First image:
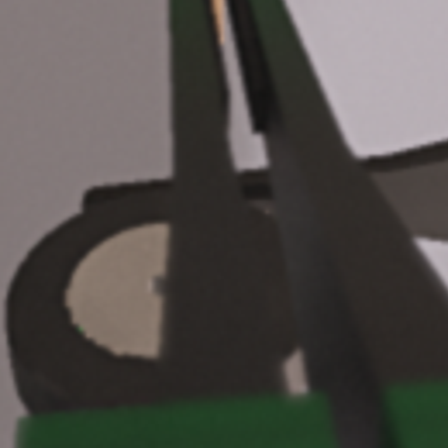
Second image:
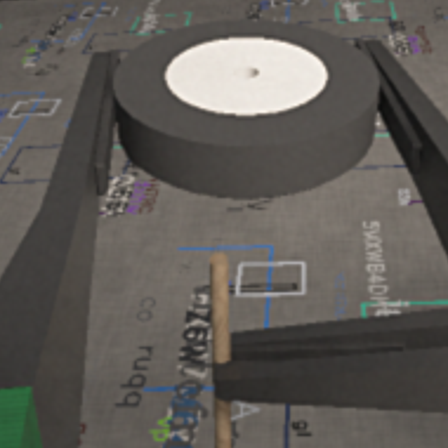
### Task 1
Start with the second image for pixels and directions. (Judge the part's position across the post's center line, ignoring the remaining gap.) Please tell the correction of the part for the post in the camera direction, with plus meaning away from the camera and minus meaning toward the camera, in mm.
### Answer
-7.8 mm
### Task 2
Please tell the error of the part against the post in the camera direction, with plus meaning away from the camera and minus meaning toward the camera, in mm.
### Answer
+7.8 mm
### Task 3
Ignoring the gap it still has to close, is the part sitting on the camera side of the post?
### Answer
No
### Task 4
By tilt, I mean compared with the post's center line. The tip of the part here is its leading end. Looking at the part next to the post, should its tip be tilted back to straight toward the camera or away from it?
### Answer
Its tip should be tilted back toward the camera.
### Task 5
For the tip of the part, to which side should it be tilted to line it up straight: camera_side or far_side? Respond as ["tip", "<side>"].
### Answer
["tip", "camera_side"]
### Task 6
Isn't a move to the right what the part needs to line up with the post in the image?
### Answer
No
